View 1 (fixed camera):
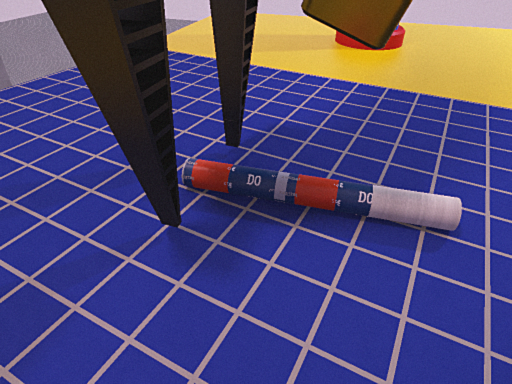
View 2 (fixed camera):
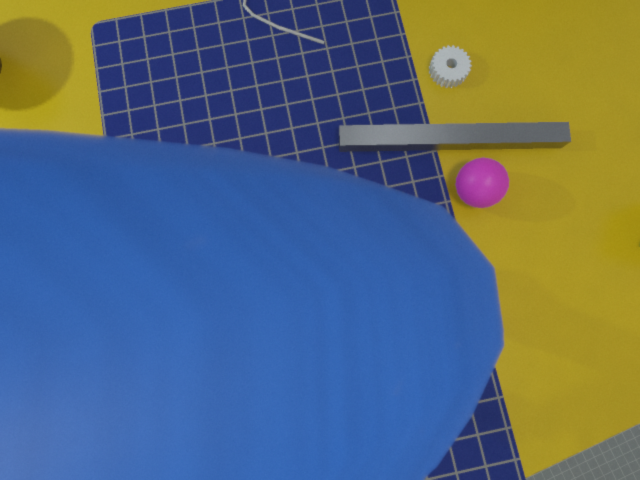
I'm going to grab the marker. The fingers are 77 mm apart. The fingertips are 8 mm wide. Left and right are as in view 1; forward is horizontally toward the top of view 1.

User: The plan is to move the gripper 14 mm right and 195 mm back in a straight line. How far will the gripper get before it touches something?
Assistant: About 34 mm
